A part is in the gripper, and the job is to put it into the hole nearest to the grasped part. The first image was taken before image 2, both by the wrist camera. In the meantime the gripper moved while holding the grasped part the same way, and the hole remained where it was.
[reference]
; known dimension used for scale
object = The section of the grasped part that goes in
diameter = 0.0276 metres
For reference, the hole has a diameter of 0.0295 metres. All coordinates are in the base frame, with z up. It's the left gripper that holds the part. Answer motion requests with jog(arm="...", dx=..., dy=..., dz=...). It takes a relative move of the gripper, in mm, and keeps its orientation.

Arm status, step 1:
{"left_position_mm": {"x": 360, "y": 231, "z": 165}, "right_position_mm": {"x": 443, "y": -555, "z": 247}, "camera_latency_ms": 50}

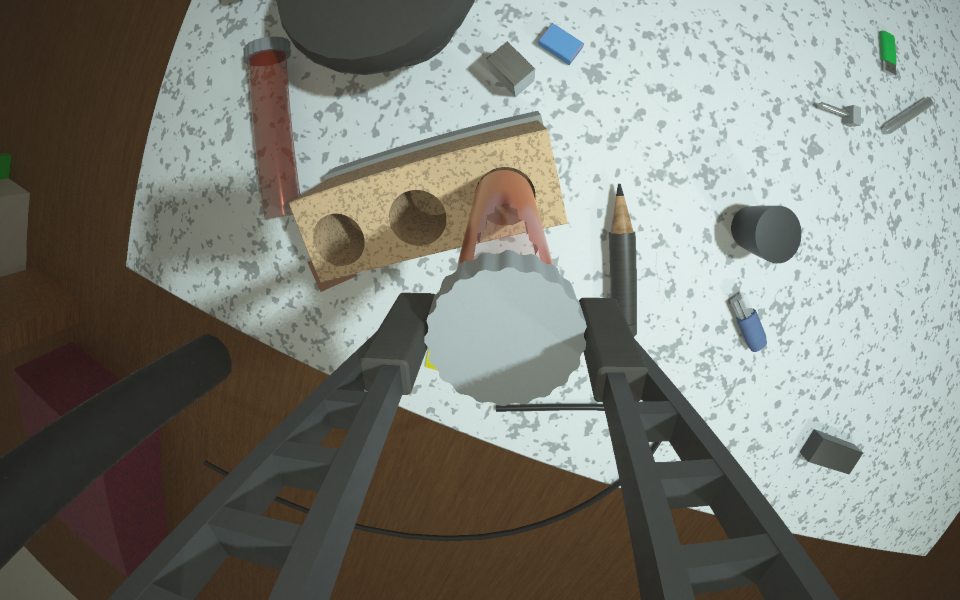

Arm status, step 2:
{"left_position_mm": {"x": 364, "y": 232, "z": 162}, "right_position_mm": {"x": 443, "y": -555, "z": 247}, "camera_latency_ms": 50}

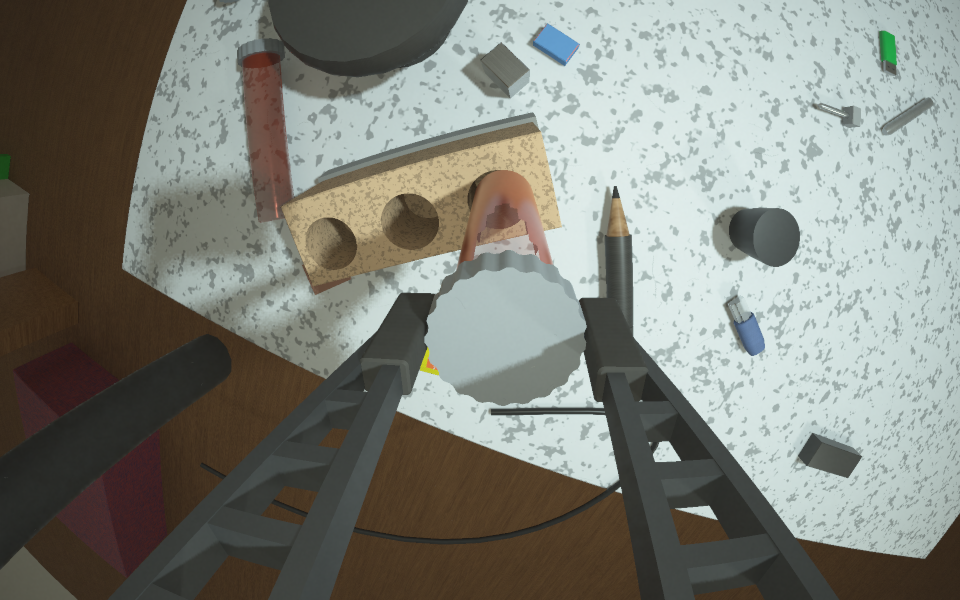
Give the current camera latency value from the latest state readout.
50 ms
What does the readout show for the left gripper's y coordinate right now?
232
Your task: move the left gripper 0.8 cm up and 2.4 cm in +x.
jog(arm="left", dx=24, dy=0, dz=8)
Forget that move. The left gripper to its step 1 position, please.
jog(arm="left", dx=-4, dy=-1, dz=3)
